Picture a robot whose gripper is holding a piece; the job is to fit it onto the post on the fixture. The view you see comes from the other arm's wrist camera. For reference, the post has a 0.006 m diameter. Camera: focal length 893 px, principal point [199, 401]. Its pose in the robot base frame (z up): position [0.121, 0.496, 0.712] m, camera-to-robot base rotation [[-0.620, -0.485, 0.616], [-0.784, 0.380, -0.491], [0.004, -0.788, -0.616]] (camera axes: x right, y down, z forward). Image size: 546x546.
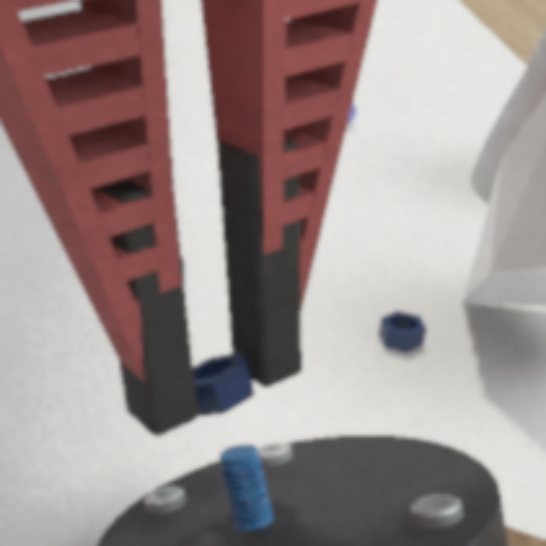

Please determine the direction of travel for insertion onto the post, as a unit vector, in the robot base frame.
[-0.42, 0.05, -0.91]
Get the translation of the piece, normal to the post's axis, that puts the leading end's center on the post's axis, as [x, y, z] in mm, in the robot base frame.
[-0.5, -0.1, 0.2]
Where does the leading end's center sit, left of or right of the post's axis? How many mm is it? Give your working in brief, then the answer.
Leading end at [223, 400], post at [237, 450]
Gap along the axis ≈ 7.7 mm
Pushed straight on, it lands at [234, 450]
Its miss has a component of 3.1 px left
Scale that way ≈ 6.86 px/mm
Offset = 3.1 / 6.86 = 0.5 mm
Answer: 0.5 mm left
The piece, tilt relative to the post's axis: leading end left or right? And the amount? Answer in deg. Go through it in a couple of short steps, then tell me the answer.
Leading end at [223, 400]
10 mm back along its center line: [198, 338]
If it were straight, that would be at [207, 334]
The difference has a component of 9.7 px left
At about 7.13 px/mm, that's 9.7 / 7.13 = 1.4 mm
Its tail end leans asin(1.4 / 10) = 8° that way, so its leading end points right
Answer: 8 degrees right
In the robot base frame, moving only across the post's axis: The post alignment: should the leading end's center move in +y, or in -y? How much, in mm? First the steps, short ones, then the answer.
Move right ≈ 0.5 mm, along [-0.51, -0.84, 0.20]
Move away from the camera ≈ -0.4 mm, along [0.75, -0.55, -0.38]
y: 0.5 × -0.84 + -0.4 × -0.55 = -0.2 mm
Answer: 0.2 mm -y
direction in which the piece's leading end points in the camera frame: [0.35, 0.87, 0.35]
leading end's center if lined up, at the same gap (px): [226, 400]
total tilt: 9 degrees
